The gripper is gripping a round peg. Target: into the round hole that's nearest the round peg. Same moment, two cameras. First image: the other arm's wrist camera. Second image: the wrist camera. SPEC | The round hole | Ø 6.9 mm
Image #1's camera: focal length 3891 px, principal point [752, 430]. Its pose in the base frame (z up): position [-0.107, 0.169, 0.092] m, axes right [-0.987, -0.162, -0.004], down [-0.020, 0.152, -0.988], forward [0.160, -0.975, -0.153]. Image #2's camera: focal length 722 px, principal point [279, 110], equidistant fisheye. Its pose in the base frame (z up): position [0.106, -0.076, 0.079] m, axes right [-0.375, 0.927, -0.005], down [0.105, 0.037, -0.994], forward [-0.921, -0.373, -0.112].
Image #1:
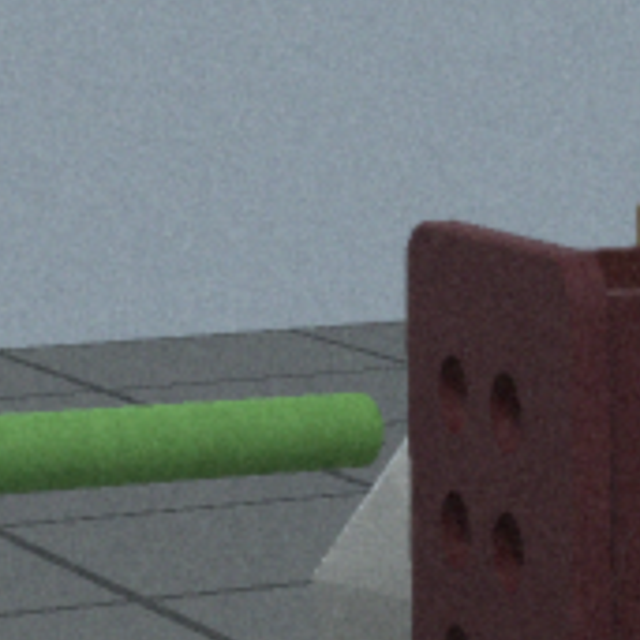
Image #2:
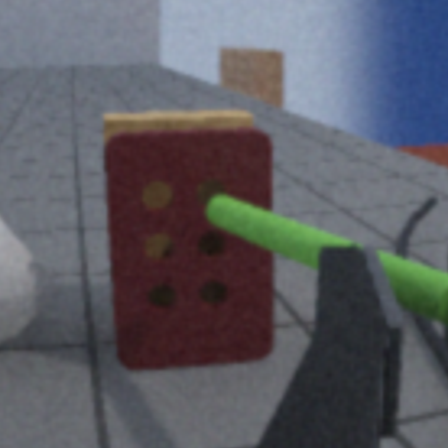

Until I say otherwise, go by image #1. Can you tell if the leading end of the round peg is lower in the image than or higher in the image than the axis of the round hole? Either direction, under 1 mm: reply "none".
none

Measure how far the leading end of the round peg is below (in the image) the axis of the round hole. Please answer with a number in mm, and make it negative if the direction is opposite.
0.5
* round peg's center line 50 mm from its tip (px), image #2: [359, 266]

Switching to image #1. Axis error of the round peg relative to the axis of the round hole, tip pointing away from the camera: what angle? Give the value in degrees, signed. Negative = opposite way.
16

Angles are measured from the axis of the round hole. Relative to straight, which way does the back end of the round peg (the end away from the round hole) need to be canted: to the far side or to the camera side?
Far side
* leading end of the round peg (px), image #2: [219, 210]
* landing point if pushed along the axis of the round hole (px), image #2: [211, 196]
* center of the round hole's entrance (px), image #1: [505, 412]
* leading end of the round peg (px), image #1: [364, 429]
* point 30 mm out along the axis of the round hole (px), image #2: [233, 230]
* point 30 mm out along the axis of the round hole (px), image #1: [163, 438]

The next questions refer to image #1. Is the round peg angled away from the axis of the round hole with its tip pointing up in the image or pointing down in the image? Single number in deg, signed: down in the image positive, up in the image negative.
0
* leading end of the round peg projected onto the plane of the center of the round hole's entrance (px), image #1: [506, 418]
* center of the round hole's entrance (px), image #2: [211, 194]
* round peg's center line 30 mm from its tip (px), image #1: [52, 451]
